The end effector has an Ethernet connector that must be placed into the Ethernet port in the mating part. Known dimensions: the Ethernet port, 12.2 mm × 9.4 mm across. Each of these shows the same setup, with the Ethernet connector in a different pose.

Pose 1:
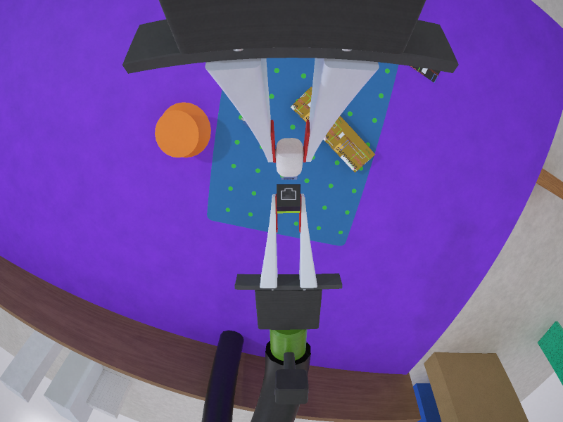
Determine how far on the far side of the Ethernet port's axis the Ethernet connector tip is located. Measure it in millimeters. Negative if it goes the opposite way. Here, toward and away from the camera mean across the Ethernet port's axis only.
0
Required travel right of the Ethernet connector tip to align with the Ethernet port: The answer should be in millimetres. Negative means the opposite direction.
0
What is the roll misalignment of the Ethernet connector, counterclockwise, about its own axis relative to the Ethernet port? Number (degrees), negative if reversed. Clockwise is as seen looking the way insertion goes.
0
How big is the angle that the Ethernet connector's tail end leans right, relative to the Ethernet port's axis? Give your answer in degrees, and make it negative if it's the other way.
0
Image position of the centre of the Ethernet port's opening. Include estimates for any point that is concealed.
(288, 195)

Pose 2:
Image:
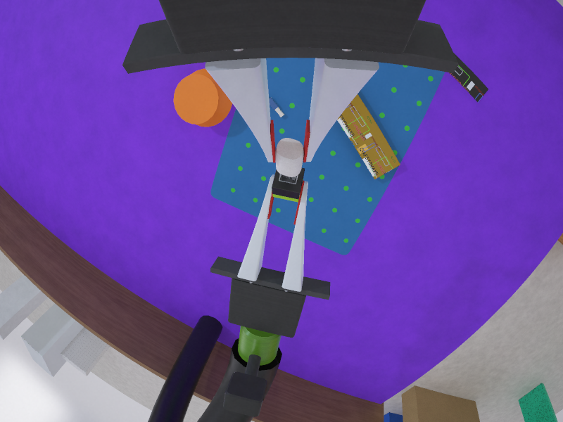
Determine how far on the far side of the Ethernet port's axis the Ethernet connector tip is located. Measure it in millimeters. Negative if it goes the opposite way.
0
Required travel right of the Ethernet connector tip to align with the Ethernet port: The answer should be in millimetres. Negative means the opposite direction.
0
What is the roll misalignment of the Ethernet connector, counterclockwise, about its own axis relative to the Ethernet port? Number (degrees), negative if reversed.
-6
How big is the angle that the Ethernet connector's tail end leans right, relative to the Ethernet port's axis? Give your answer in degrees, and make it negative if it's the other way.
1
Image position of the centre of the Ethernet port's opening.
(288, 177)

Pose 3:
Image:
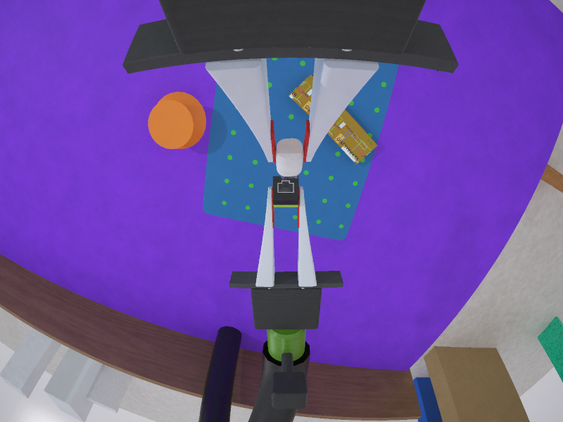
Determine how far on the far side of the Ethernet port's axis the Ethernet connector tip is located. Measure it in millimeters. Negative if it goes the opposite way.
2
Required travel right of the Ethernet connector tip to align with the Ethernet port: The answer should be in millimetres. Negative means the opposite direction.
-2
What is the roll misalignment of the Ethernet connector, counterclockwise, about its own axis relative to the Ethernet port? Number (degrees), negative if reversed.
3
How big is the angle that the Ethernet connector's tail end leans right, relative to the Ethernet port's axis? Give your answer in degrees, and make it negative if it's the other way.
0
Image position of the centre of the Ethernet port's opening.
(285, 187)

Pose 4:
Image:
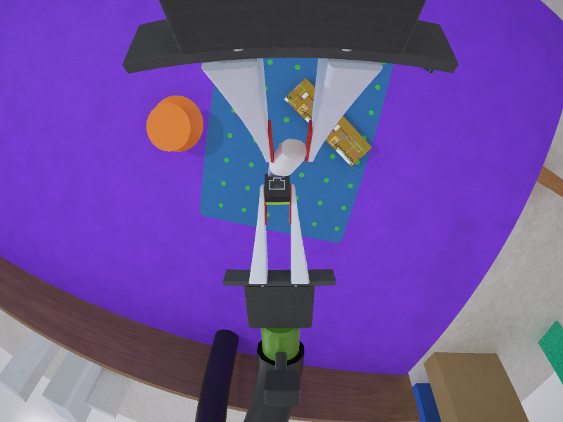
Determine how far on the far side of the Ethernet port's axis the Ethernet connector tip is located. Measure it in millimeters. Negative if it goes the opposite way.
-2
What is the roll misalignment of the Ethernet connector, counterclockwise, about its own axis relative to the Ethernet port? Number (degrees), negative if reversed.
0
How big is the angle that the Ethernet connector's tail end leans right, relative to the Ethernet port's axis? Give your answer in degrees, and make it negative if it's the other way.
16
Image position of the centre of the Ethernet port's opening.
(277, 184)

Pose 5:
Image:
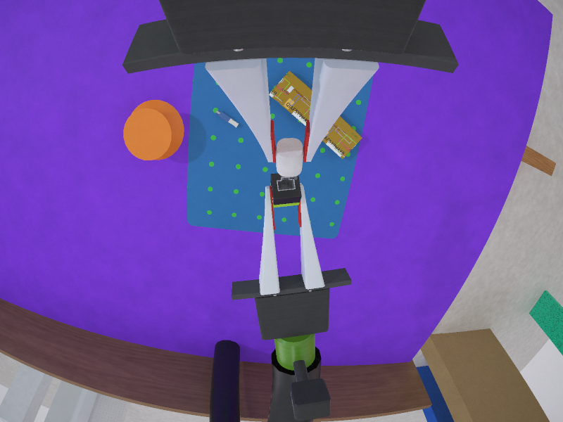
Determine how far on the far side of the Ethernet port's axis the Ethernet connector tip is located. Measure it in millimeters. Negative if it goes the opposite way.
4
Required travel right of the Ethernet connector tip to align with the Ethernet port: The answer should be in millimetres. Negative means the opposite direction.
-1
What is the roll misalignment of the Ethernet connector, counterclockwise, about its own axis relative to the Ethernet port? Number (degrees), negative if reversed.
-7
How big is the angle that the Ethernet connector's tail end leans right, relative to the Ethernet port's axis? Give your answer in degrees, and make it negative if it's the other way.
-3
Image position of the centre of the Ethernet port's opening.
(286, 184)

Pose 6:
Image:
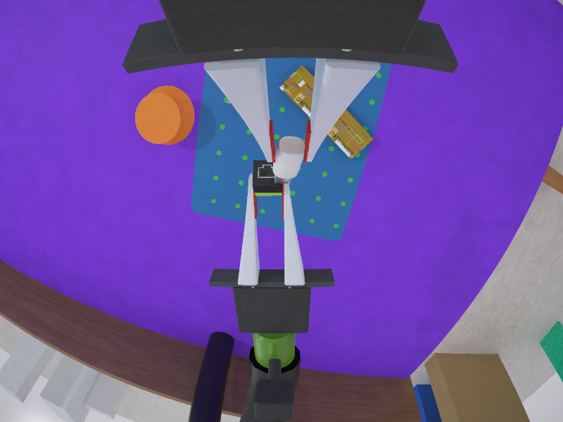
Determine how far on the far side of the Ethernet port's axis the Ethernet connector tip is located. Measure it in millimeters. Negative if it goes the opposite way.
-7
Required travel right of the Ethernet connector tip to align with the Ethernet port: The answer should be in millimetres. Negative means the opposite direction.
-11
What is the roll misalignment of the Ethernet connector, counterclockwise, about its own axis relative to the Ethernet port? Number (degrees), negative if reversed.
0
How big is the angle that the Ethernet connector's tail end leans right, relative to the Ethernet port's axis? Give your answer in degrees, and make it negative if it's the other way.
9
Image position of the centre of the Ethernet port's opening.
(267, 172)

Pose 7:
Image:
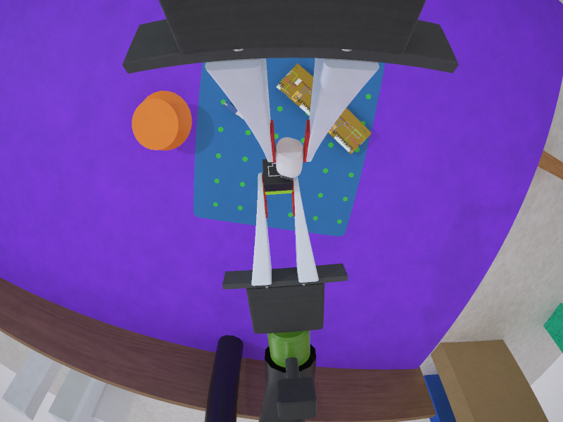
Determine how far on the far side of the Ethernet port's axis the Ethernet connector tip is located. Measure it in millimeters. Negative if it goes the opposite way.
-4
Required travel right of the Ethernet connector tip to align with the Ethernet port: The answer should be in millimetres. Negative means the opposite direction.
-9
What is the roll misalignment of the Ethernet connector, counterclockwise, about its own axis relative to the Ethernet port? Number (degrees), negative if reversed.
-21
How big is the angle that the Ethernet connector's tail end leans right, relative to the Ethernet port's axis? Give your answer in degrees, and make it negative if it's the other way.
0
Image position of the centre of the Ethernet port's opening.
(277, 170)

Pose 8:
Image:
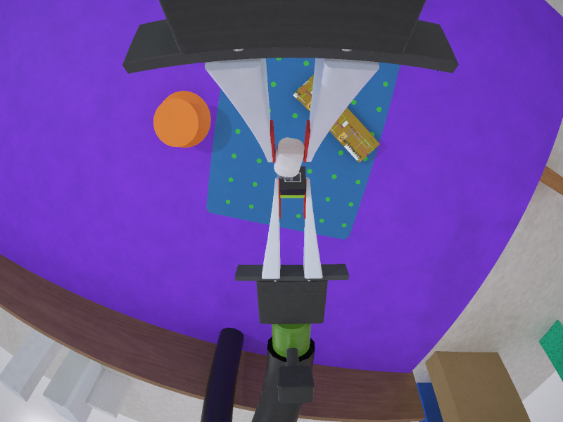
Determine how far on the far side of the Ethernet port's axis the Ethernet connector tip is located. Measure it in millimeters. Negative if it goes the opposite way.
-10
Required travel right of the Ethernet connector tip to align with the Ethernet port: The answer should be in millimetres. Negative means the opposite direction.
6
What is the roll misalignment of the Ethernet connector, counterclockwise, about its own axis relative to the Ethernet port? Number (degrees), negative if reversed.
-8
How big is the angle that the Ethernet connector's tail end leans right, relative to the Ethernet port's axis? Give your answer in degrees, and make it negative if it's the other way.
5
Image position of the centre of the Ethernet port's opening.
(292, 177)
